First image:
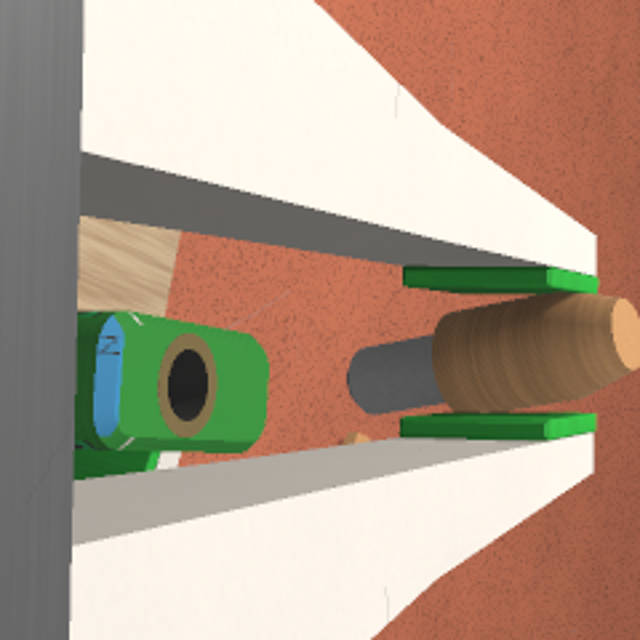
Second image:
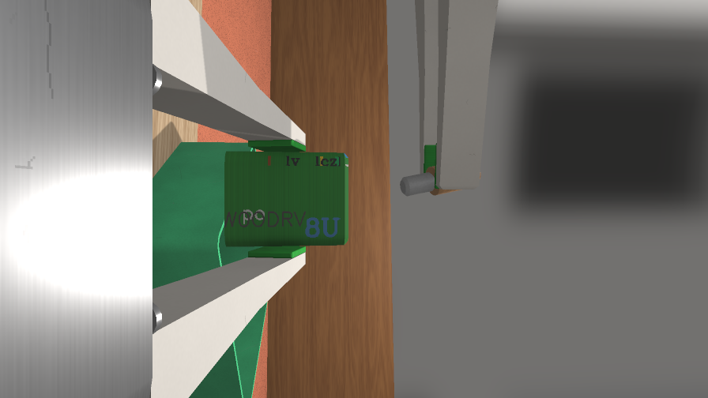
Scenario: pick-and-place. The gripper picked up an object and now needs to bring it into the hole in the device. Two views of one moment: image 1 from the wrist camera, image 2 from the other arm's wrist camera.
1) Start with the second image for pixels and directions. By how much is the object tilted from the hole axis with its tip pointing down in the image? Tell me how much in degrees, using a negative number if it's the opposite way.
11
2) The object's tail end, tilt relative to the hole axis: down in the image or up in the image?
up
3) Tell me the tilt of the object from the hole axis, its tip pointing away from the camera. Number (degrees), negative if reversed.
-9
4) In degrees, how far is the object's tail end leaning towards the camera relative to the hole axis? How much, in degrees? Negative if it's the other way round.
-9
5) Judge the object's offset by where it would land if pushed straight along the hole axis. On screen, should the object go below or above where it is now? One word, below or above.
below
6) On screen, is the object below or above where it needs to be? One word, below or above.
above
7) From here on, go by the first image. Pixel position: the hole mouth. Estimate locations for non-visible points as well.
(188, 385)
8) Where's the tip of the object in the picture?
(361, 382)
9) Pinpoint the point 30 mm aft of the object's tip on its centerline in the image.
(583, 342)
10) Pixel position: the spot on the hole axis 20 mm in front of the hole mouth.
(339, 387)
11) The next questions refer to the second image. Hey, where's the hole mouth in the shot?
(346, 192)
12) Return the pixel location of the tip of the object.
(402, 187)
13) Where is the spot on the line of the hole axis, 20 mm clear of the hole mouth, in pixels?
(393, 192)
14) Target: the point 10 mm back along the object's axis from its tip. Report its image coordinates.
(424, 182)
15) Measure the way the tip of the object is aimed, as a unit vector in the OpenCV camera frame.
[-0.94, 0.19, -0.28]
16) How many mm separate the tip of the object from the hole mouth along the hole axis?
24 mm
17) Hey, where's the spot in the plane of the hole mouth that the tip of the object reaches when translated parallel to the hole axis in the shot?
(346, 186)
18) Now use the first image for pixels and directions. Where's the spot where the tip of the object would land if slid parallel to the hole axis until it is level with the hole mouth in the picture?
(177, 380)
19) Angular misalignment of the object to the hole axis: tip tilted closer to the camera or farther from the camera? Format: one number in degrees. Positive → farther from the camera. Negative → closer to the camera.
11
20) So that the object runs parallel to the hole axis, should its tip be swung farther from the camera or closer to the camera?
closer
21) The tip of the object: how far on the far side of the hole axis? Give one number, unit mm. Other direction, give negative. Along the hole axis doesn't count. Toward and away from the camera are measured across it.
-2
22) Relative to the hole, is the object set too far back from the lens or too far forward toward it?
Too far forward toward the lens, 2 mm.
